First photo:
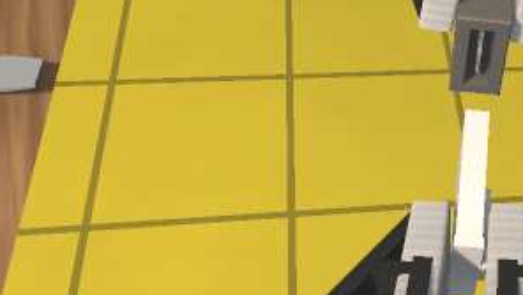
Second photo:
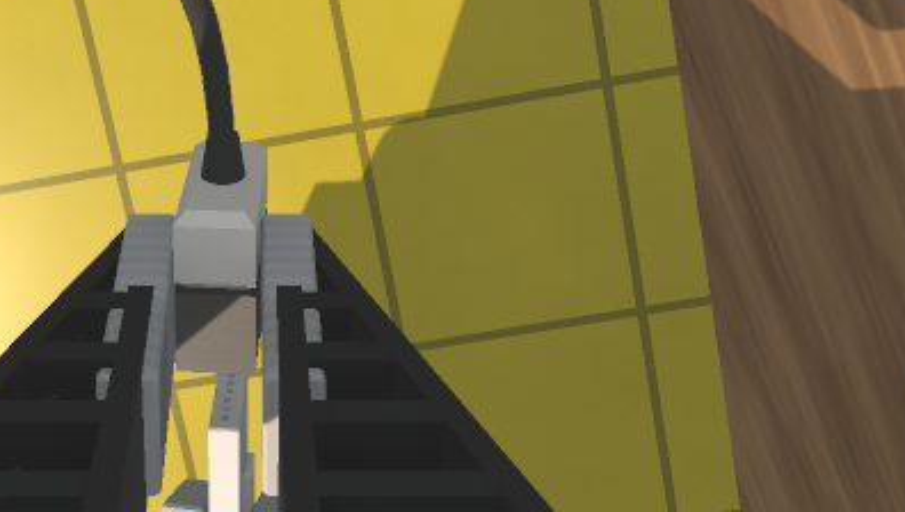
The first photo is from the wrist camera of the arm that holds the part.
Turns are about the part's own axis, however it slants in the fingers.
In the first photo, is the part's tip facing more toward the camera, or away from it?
away
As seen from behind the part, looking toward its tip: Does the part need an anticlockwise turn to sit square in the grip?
yes
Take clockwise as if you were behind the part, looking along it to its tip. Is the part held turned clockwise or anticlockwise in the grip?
clockwise
